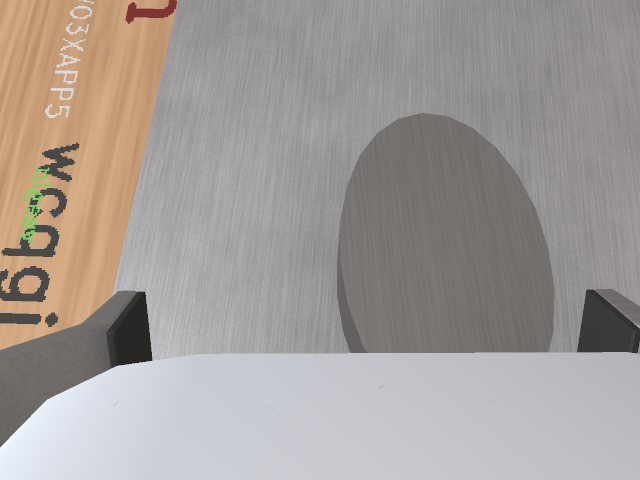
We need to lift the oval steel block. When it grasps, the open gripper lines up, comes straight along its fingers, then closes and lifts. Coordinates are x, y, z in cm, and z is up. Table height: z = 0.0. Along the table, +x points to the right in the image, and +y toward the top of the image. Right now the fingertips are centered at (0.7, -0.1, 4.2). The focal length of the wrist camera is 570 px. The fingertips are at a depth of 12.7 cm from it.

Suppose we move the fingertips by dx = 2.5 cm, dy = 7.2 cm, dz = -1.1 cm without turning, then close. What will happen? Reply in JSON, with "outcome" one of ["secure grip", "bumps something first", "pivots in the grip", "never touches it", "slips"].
{"outcome": "slips"}

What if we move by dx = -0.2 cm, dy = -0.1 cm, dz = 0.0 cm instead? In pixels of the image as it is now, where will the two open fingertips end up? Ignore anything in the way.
(142, 344) and (571, 342)
